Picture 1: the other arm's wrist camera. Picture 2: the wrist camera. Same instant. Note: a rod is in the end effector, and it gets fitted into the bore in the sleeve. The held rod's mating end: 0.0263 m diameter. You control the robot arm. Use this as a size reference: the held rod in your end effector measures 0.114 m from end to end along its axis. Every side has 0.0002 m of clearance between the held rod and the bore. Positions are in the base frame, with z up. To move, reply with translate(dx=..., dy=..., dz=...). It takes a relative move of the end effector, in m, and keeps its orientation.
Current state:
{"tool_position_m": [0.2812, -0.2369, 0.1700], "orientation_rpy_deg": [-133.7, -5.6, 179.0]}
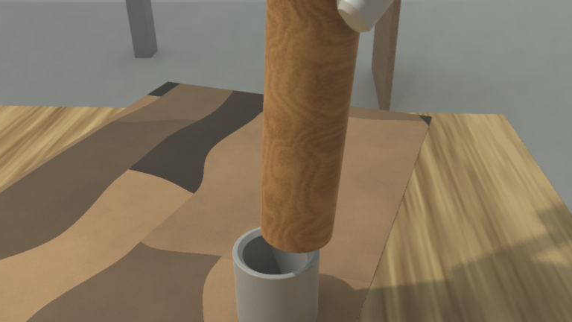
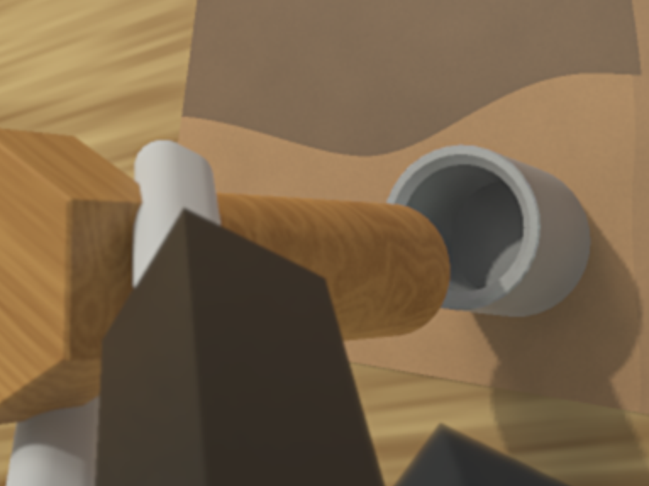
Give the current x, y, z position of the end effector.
[0.2812, -0.2369, 0.1700]

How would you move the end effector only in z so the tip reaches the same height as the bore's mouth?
translate(dx=0.0000, dy=0.0000, dz=-0.0170)

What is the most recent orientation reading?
[-133.7, -5.6, 179.0]

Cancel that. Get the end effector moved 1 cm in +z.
translate(dx=0.0000, dy=0.0000, dz=0.0100)
